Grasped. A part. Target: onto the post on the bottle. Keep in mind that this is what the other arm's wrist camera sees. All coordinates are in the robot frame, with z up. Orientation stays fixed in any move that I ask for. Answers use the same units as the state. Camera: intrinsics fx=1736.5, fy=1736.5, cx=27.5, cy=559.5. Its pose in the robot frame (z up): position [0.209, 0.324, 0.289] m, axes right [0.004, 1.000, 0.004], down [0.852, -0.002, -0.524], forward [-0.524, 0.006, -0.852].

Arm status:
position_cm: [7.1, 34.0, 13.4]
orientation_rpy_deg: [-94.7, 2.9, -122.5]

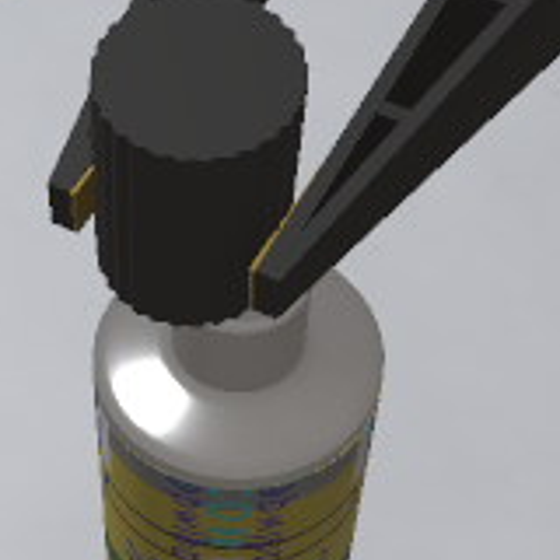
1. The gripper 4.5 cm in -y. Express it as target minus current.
[0.0, -4.5, 0.0]
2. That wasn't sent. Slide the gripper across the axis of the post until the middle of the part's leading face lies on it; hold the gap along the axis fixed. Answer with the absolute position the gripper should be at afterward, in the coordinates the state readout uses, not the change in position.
[6.1, 34.7, 13.5]
